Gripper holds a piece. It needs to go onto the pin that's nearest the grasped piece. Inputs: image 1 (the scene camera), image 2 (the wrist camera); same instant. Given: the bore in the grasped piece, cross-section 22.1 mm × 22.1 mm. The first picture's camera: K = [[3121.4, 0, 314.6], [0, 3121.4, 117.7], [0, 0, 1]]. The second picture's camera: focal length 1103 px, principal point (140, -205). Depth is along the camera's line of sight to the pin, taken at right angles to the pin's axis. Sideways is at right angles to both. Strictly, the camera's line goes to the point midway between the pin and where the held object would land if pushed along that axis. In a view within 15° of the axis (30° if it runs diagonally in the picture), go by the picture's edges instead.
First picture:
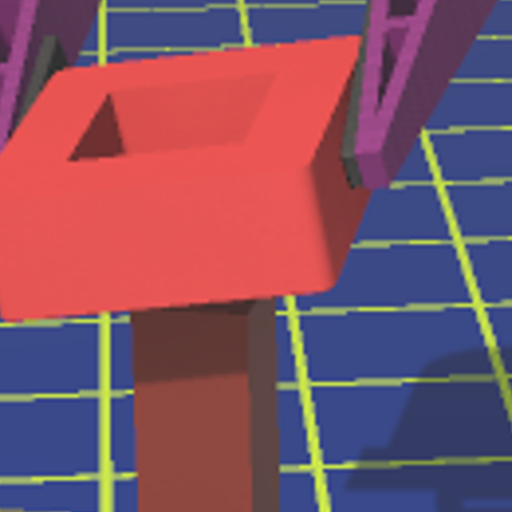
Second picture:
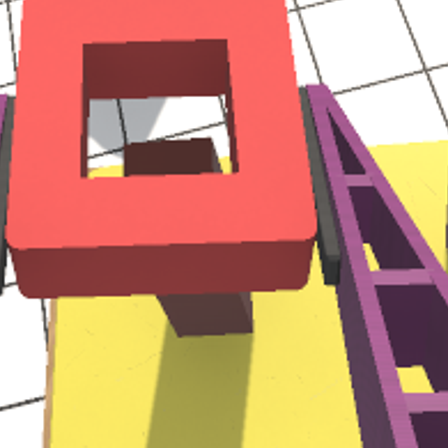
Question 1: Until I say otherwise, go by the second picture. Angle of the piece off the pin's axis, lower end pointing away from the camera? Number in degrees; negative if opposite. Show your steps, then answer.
Lower end at (159, 160)
10 mm back along its center line: (157, 126)
If it were straight, that would be at (147, 132)
The difference has a component of 2.2 px away from the camera
At about 6.24 px/mm, that's 2.2 / 6.24 = 0.4 mm
Its rear end leans asin(0.4 / 10) = 2° that way, so its lower end points towards the camera
Answer: -2
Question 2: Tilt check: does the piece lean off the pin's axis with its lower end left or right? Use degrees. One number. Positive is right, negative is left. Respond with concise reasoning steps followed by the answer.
Lower end at (159, 160)
10 mm back along its center line: (157, 126)
If it were straight, that would be at (147, 132)
The difference has a component of 12.0 px right
At about 6.75 px/mm, that's 12.0 / 6.75 = 1.8 mm
Its rear end leans asin(1.8 / 10) = 10° that way, so its lower end points left
Answer: -10
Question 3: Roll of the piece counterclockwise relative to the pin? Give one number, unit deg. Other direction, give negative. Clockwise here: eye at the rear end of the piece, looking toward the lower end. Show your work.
Across its lower end, its midline runs from (25, 164) to (292, 156)
Matched to the pin, that would run from (25, 160) to (293, 159)
So it's rolled about 2° counterclockwise
Answer: +2
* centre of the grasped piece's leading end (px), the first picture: (200, 233)
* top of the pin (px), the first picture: (203, 289)
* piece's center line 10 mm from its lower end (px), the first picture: (184, 160)
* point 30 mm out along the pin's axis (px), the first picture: (196, 60)
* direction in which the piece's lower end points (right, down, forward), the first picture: [0.19, 0.91, 0.36]
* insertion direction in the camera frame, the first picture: [0.02, 0.95, 0.31]
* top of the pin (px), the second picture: (167, 184)
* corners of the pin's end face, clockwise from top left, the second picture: (122, 143), (211, 136), (215, 227), (121, 234)
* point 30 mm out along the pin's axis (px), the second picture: (132, 100)
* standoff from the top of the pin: 7.7 mm
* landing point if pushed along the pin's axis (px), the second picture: (167, 180)
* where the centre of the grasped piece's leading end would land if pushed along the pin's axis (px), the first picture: (202, 292)
